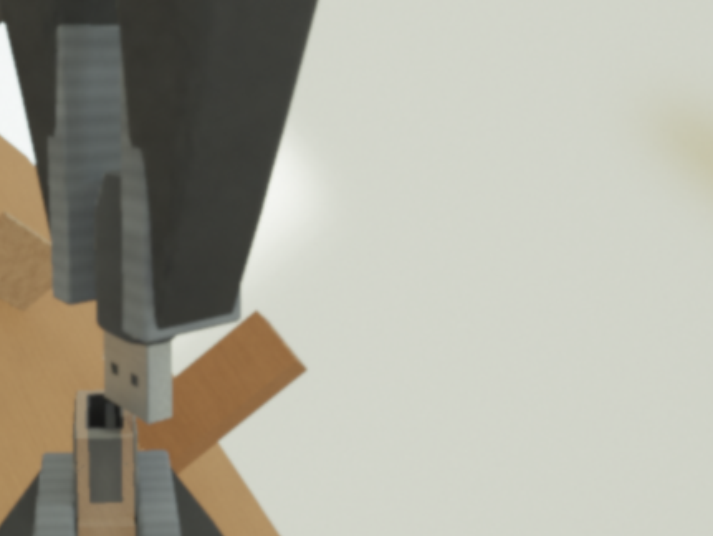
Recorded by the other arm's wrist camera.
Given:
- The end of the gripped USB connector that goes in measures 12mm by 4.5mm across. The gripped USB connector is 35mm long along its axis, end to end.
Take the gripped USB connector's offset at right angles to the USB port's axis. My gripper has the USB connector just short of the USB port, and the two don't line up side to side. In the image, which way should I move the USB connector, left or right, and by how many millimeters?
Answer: Left, 5 mm
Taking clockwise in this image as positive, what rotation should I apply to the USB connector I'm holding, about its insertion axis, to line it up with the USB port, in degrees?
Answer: +31°
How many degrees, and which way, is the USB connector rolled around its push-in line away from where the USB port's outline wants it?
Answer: 31° counterclockwise.
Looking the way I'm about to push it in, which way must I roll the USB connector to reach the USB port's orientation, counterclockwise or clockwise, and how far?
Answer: Clockwise, 31°.
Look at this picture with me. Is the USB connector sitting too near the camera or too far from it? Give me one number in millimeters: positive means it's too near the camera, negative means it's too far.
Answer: +3 mm
